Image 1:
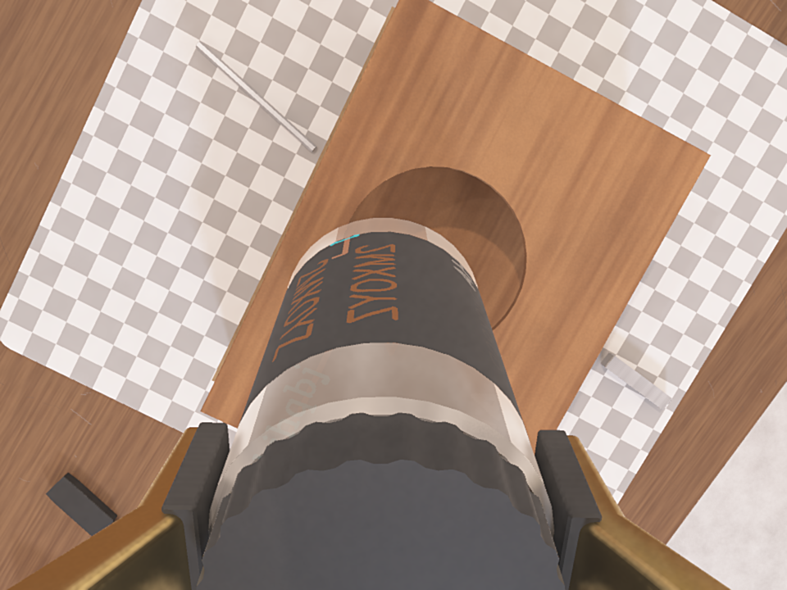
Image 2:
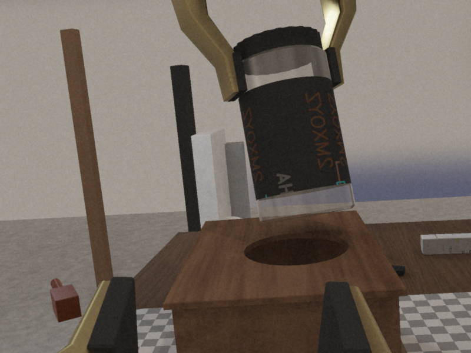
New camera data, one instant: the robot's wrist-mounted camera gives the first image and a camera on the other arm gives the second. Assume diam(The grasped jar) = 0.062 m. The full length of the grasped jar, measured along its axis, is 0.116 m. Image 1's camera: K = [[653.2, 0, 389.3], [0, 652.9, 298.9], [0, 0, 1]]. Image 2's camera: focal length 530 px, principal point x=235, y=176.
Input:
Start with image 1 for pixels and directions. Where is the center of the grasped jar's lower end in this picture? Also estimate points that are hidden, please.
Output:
x=383, y=308

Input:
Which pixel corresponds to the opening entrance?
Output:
x=434, y=261

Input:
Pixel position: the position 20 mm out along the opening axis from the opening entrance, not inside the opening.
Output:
x=440, y=267

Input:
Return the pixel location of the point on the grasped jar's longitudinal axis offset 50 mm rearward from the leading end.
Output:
x=382, y=390

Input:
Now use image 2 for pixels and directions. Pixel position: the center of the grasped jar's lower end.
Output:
x=307, y=215

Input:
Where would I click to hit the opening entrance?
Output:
x=295, y=247

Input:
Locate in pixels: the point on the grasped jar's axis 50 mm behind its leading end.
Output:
x=293, y=140

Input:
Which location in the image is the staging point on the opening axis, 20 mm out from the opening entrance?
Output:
x=293, y=216

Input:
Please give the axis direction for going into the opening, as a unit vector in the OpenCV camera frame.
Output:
[0.09, 0.98, 0.16]

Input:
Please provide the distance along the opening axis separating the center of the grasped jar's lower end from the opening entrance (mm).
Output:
14.4 mm

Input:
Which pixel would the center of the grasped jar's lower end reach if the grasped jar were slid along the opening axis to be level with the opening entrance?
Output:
x=309, y=237

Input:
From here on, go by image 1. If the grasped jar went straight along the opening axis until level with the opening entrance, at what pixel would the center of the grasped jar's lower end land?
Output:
x=382, y=301

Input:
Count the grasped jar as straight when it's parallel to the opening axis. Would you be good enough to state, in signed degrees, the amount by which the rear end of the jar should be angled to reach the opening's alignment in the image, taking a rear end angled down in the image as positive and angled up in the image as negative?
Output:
-15.1°

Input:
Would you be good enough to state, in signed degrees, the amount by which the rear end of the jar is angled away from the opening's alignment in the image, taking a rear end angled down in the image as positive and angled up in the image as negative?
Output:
+15.1°

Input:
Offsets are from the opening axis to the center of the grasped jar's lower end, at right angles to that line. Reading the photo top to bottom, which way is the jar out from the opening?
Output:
Toward the bottom

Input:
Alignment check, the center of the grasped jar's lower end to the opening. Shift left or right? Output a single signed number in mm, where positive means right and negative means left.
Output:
17.8
